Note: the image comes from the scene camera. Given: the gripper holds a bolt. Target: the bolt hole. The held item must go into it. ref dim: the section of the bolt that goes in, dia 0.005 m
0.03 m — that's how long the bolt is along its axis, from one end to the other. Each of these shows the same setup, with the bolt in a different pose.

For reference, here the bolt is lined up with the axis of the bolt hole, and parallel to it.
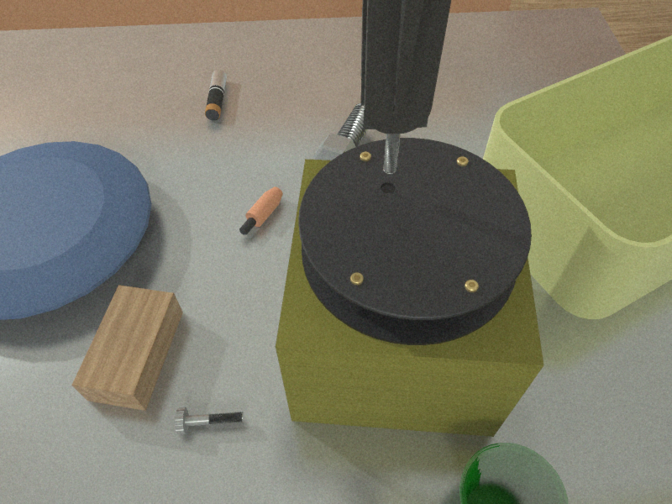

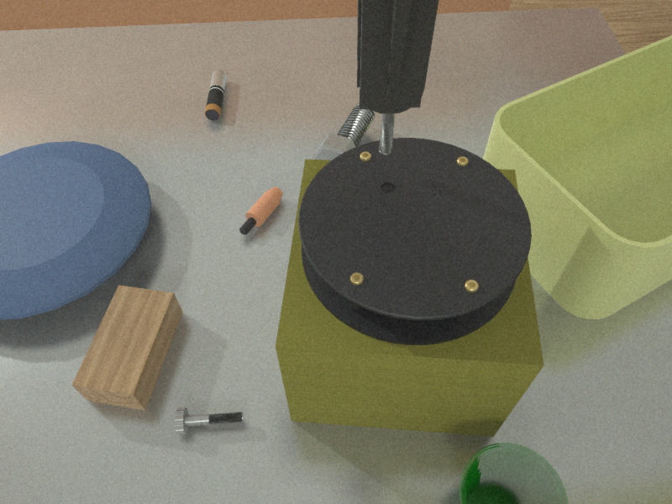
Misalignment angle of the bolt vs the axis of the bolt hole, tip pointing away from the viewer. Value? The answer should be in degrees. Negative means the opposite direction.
0

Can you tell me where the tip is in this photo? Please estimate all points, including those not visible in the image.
(385, 150)

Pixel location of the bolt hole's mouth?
(388, 187)

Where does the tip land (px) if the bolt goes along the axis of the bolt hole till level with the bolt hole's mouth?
(383, 166)

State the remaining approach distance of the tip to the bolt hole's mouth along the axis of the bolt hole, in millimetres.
8.7 mm

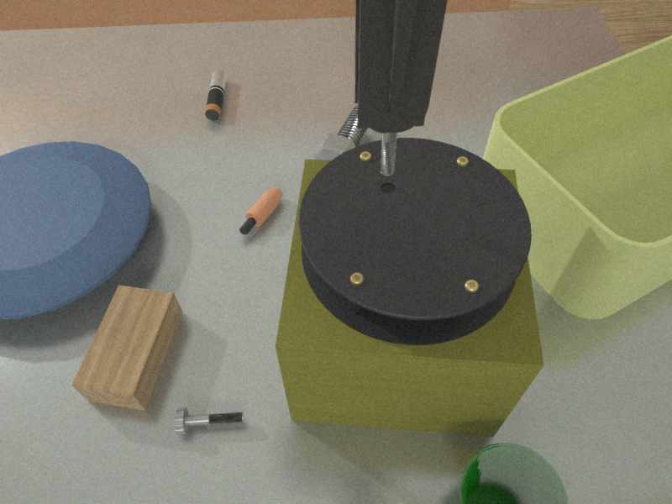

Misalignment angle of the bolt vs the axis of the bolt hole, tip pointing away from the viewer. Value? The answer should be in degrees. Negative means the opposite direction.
-1

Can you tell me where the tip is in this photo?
(387, 171)

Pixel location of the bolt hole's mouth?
(388, 187)

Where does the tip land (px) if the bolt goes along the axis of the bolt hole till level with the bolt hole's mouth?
(384, 200)

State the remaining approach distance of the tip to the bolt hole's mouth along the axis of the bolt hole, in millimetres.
15.9 mm

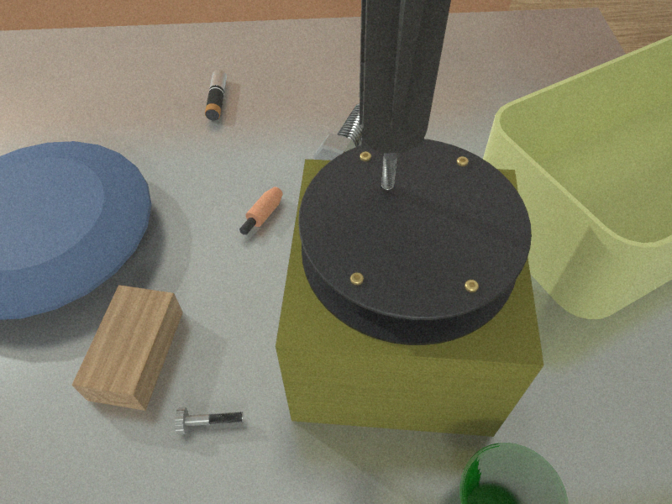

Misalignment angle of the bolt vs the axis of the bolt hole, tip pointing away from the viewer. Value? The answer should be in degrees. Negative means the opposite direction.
0

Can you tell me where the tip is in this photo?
(387, 185)

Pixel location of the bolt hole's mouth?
(388, 187)

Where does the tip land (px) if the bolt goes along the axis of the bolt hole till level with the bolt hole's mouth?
(387, 188)

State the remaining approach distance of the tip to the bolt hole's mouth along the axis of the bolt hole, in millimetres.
1.5 mm

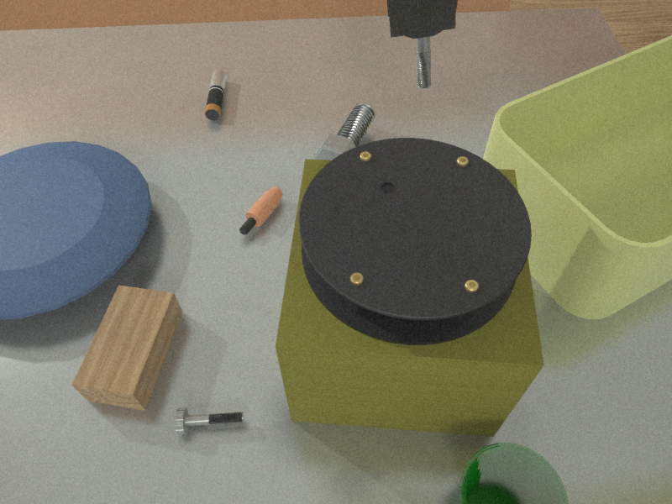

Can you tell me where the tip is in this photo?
(424, 85)

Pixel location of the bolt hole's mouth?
(388, 187)

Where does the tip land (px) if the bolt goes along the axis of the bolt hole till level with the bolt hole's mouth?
(415, 144)

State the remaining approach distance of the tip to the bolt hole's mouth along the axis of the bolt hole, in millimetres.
29.6 mm

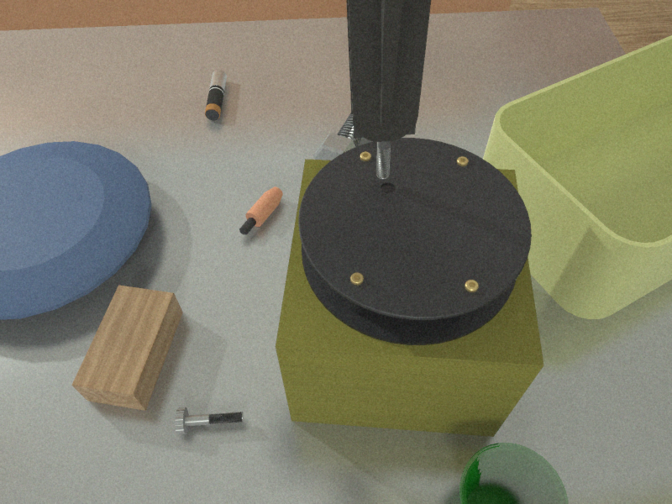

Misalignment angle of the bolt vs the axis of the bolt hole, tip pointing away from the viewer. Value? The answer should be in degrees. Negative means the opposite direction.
1

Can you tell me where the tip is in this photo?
(382, 174)

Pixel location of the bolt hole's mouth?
(388, 187)

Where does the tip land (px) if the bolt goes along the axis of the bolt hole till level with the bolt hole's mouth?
(382, 182)

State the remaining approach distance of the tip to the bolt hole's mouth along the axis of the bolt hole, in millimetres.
4.4 mm

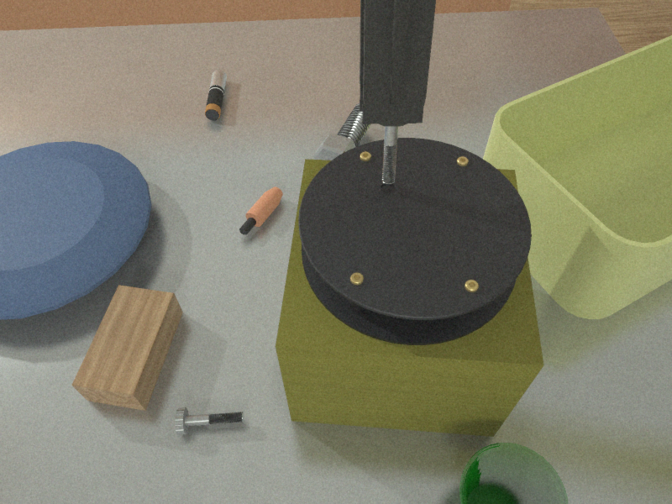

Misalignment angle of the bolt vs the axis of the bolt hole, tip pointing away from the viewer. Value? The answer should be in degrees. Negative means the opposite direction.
-20

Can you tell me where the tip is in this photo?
(388, 181)

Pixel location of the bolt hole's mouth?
(388, 187)

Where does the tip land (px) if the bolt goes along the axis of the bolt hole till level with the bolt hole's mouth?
(387, 187)

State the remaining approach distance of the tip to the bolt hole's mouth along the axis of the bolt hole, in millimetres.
3.3 mm

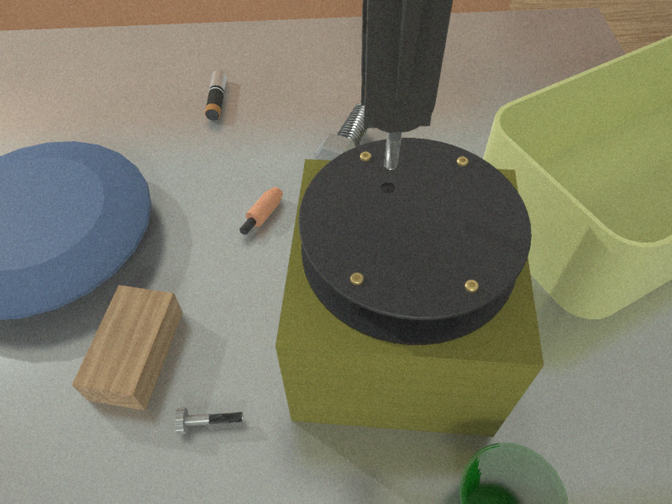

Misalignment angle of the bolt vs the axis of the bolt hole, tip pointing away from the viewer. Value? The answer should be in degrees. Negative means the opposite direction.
6

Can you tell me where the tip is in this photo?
(390, 164)

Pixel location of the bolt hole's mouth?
(388, 187)

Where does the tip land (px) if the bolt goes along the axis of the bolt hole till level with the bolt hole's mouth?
(387, 192)

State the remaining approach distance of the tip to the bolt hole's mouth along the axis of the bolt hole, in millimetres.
15.3 mm
